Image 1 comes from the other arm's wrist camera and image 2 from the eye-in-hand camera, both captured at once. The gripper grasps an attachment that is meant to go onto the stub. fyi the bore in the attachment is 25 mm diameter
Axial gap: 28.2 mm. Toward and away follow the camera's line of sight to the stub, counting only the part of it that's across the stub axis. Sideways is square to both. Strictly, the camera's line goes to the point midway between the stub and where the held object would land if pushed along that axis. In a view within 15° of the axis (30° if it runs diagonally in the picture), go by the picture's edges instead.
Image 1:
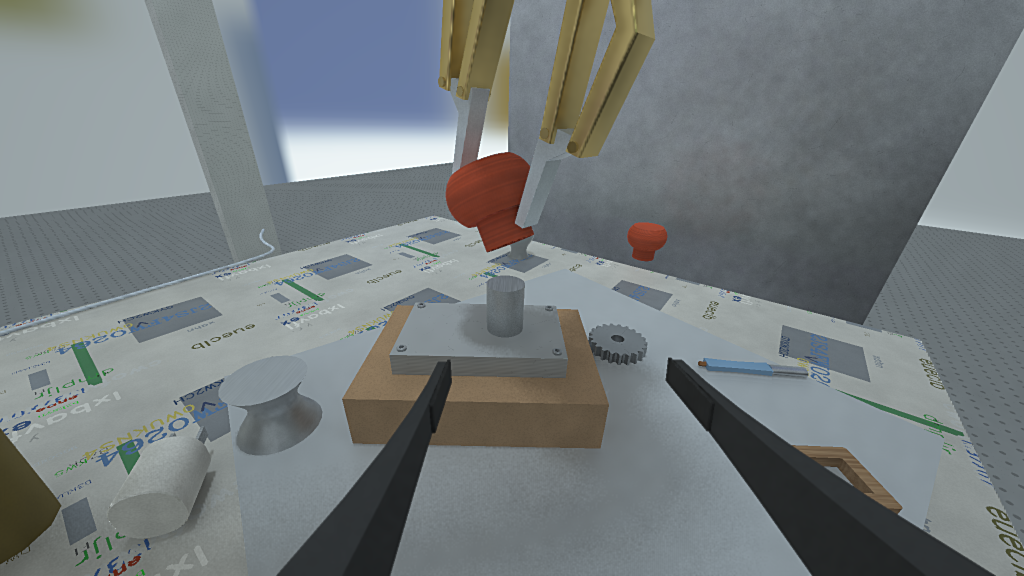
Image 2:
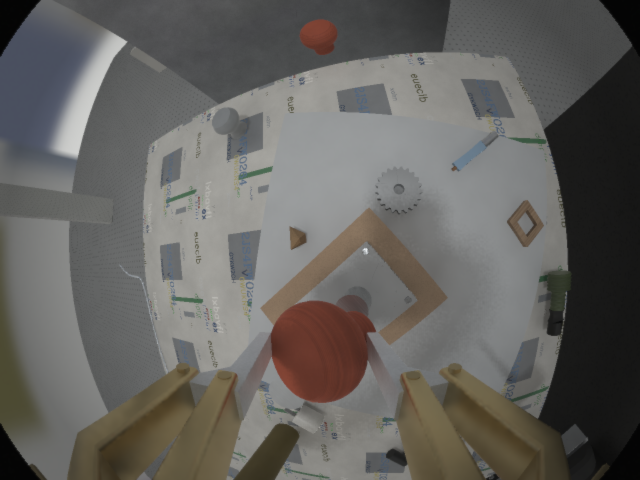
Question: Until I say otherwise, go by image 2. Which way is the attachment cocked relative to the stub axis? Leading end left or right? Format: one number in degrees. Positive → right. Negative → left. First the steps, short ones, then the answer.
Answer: Leading end at [356, 335]
30 mm back along its center line: [315, 352]
If it were straight, that would be at [346, 360]
The difference has a component of 31.6 px left
At about 2.25 px/mm, that's 31.6 / 2.25 = 14.0 mm
Its tail end leans asin(14.0 / 30) = 28° that way, so its leading end points right
Answer: 28
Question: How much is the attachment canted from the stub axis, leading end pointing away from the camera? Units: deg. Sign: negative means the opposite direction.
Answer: -12
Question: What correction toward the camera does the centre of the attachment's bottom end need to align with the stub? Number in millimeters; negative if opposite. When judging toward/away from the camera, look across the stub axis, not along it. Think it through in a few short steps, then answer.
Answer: Image 2: leading end at [356, 335], stub at [351, 311]
Image 1: leading end at [510, 243], stub at [505, 283]
Let g be the gap along the axis, d the offset away from image 2's camera, and s the offset to the right in image 2
s ≈ 8.8 mm
In image 2 it looks 10.1 mm out along the axis: 0.32 g + 0.94 d - 0.08 s = 10.1
In image 1 it looks 21.7 mm out along the axis: 0.9 g - 0.19 d - 0.38 s = 21.7
Solving: g = 28.2 mm, d = 1.9 mm
Answer: 1.9
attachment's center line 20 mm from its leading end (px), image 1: [497, 208]
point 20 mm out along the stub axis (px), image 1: [506, 252]
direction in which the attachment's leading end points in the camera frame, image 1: [0.35, 0.93, 0.09]
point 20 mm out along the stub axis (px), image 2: [345, 321]
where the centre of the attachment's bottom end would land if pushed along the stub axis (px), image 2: [362, 319]
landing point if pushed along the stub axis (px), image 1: [509, 289]
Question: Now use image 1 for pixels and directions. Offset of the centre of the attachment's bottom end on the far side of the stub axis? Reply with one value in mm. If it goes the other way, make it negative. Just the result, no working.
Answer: -8.8
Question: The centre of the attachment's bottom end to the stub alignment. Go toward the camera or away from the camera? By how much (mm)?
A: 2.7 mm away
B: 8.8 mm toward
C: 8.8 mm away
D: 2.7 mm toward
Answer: C
